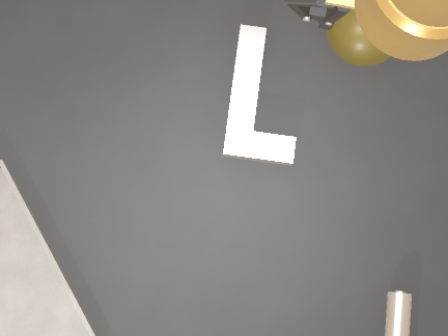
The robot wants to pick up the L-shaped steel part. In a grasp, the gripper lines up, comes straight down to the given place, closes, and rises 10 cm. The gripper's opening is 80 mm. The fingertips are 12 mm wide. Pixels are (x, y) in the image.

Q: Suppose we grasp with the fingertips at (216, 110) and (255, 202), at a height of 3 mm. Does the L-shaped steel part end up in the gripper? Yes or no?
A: No
